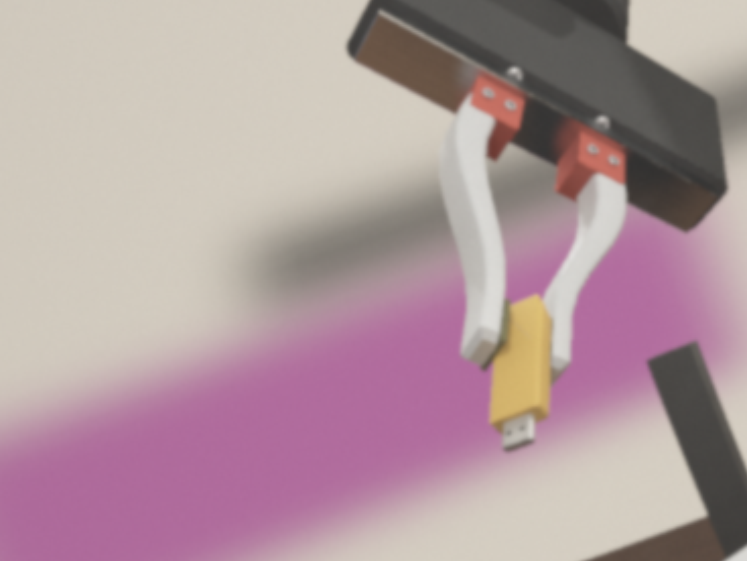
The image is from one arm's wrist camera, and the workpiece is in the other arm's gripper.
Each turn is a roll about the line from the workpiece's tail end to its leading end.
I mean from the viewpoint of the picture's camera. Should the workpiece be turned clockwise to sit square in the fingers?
no
